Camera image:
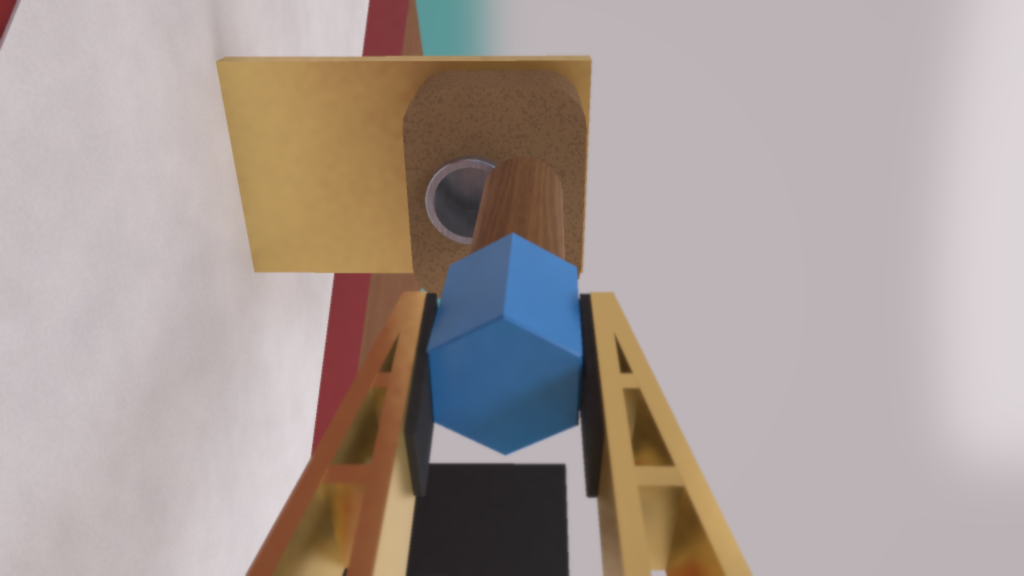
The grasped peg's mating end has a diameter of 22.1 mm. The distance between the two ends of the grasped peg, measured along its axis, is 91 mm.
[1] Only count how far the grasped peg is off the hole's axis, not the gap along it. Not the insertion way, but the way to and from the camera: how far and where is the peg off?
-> 9 mm too close to the camera
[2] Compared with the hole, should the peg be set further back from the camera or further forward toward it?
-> Further back
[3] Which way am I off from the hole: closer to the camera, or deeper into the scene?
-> Closer to the camera.
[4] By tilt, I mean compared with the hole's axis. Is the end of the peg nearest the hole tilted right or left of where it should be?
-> right
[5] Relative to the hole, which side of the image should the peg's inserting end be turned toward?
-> Left
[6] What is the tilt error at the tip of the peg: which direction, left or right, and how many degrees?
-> Right, 2°
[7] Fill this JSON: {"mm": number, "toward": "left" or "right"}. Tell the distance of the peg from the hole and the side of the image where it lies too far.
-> {"mm": 15, "toward": "right"}
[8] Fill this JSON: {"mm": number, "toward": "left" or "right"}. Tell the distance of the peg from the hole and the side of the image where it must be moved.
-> {"mm": 15, "toward": "left"}
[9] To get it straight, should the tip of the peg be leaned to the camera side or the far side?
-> Lean it 2° to the far side.
